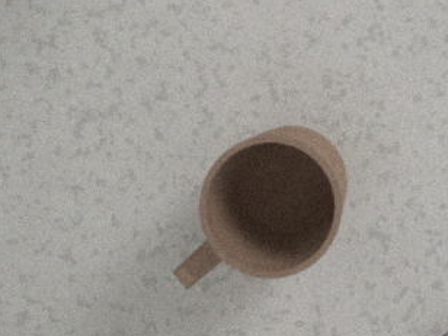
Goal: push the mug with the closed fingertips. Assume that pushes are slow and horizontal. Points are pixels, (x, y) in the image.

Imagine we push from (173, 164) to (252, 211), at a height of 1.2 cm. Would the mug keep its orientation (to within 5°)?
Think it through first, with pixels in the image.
In the image, it goes mostly right.
The center of mass is at (274, 198). Projected to the push's height, it's at (280, 191).
The push's line passes below the center of mass.
Pushing right, below the center of mass, turns it counterclockwise.
Answer: No
